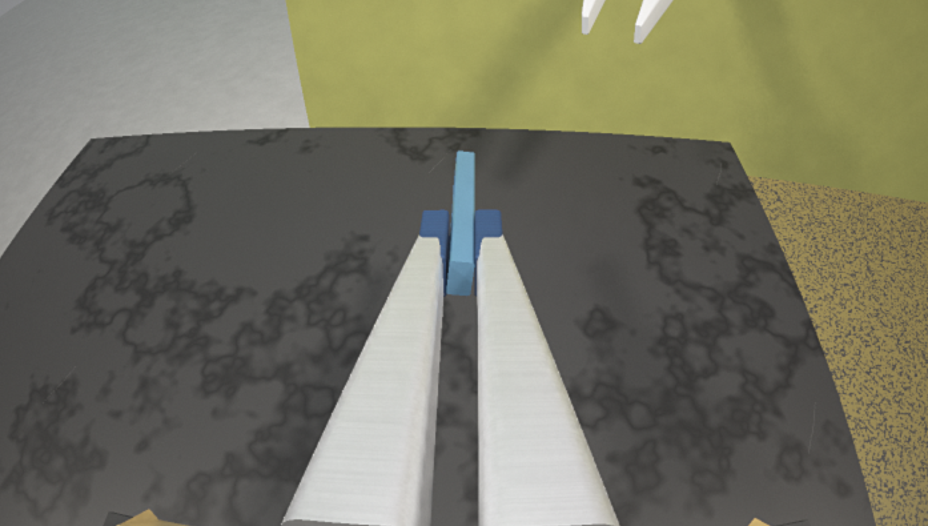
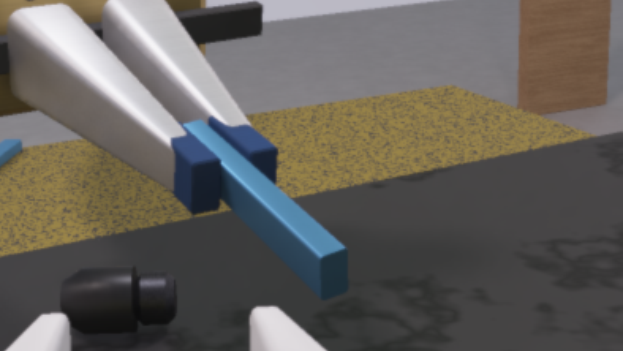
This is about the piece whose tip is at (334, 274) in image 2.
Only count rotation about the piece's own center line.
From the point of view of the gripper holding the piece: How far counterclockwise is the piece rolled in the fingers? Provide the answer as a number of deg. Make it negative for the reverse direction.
-7

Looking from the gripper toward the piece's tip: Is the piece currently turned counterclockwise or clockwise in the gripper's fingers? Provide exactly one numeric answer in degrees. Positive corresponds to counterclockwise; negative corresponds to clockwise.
-7

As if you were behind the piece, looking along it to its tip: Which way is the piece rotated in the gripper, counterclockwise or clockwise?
clockwise
